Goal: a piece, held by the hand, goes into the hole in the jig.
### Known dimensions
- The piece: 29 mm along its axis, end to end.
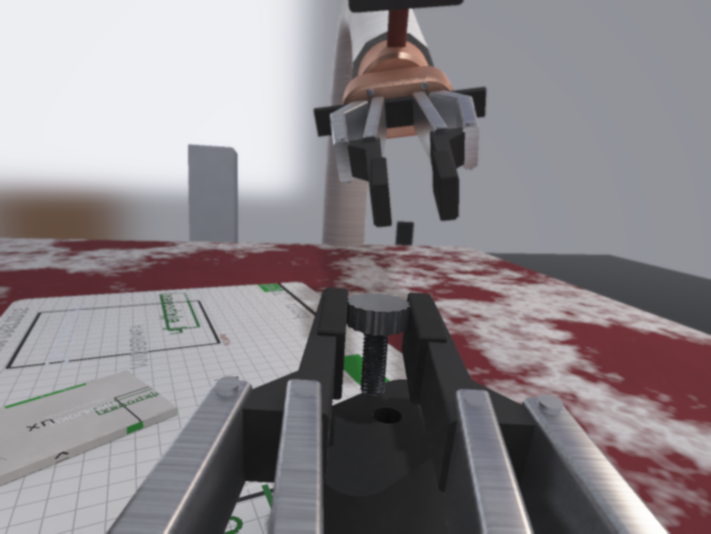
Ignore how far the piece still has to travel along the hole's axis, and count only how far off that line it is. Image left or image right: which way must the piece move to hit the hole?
Image right
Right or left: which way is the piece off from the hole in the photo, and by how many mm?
Left, 5 mm
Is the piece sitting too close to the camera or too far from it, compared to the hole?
Too close
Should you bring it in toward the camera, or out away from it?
Out away from it
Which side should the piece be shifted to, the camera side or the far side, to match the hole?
The far side, 1 mm.
